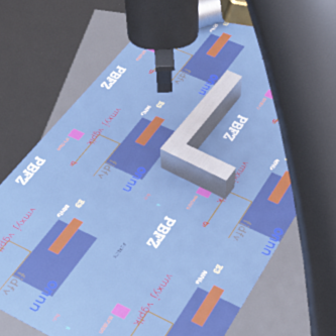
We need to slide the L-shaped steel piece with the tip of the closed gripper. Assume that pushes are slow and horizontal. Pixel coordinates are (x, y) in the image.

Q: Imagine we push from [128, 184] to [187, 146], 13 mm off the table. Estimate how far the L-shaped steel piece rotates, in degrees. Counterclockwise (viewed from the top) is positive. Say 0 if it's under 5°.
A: 0
